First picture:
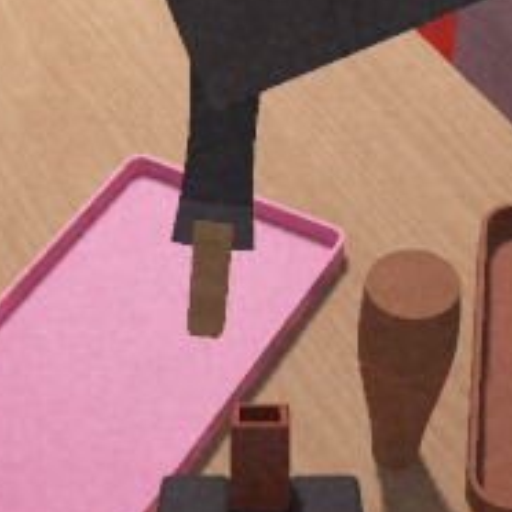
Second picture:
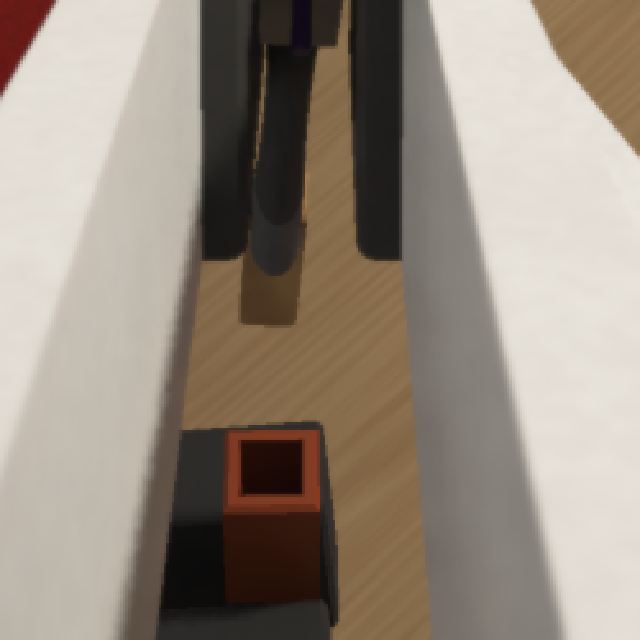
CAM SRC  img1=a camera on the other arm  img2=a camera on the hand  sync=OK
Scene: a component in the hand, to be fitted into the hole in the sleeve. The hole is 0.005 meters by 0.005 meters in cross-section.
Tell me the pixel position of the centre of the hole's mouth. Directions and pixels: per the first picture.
(260, 413)
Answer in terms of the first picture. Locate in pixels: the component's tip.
(205, 333)
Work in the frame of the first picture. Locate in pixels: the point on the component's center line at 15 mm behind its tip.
(216, 206)
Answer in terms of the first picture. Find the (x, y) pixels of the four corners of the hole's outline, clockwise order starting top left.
(240, 405), (279, 405), (280, 422), (239, 422)
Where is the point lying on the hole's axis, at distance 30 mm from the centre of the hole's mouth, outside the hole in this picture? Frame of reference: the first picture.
(260, 166)
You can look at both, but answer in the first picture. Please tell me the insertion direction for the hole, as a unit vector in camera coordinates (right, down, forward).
[0.00, 0.88, 0.47]
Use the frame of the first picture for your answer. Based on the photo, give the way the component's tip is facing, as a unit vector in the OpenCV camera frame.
[-0.10, 0.91, 0.40]
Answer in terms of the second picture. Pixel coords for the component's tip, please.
(267, 307)
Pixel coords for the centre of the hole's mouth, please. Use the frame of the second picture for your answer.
(271, 467)
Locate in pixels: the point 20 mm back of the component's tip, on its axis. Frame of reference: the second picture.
(283, 137)
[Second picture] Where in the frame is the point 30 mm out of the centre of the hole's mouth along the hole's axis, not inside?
(265, 188)
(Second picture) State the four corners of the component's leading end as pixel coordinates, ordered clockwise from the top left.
(246, 288), (288, 291), (287, 326), (245, 324)
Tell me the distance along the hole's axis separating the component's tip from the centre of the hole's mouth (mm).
11
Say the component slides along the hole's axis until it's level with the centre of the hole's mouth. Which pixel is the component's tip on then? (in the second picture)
(269, 397)
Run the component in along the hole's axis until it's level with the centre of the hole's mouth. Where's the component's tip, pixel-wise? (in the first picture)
(207, 414)
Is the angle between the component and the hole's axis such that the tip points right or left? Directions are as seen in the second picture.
left
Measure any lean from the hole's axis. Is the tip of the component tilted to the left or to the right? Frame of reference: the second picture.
The tip is tilted to the left.
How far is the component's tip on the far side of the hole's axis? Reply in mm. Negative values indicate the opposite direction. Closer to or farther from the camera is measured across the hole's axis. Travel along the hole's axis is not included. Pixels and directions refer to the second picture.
7
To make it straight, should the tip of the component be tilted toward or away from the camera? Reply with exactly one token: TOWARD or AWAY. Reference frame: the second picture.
TOWARD
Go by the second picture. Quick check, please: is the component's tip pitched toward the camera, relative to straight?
No
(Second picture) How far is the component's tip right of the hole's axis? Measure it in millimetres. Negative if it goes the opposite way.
0
